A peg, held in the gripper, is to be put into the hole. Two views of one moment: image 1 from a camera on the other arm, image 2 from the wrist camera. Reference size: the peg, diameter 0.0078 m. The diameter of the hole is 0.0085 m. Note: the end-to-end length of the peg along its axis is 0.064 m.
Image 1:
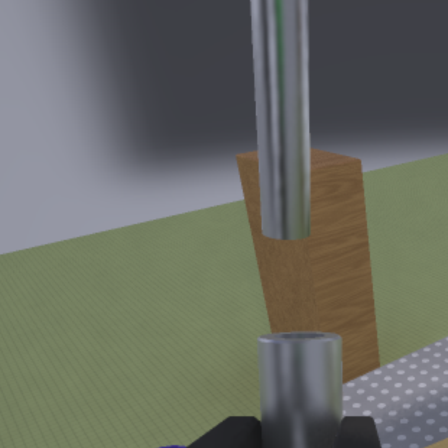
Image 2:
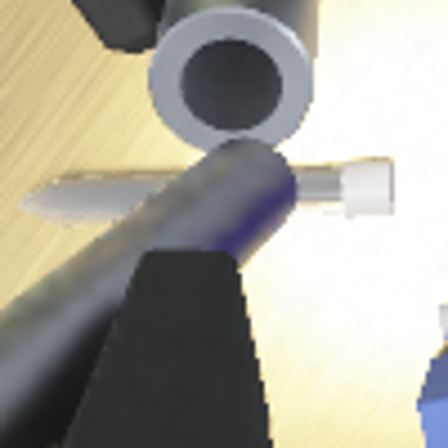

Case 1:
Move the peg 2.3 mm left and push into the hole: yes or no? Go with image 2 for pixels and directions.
No. Swing the peg's rear end 13° right and 13° away from the camera, pivoting on its tip. Then make that move, and slide it straight in.
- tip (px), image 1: [286, 233]
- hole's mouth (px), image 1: [299, 335]
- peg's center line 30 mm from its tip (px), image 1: [280, 19]
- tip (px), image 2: [246, 188]
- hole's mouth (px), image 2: [231, 85]
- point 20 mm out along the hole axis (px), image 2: [212, 202]
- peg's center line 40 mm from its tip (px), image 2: [49, 364]
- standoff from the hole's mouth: 16.7 mm
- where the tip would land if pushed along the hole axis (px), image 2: [259, 92]
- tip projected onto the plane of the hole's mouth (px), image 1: [290, 334]
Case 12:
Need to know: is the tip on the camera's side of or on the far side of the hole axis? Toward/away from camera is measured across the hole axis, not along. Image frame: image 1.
far side
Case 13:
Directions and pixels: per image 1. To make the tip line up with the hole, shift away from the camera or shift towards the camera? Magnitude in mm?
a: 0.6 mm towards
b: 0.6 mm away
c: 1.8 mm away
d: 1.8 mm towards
d
